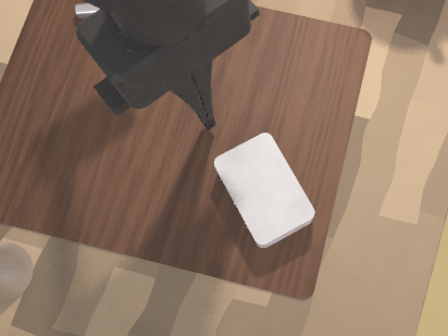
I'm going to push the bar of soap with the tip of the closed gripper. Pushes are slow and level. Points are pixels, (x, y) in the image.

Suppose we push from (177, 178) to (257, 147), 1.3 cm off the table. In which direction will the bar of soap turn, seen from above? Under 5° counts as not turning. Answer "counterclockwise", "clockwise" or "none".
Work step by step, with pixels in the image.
In the image, it goes mostly right.
The center of mass is at (264, 190).
The push's line passes above the center of mass.
Pushing right, above the center of mass, turns it clockwise.
Answer: clockwise
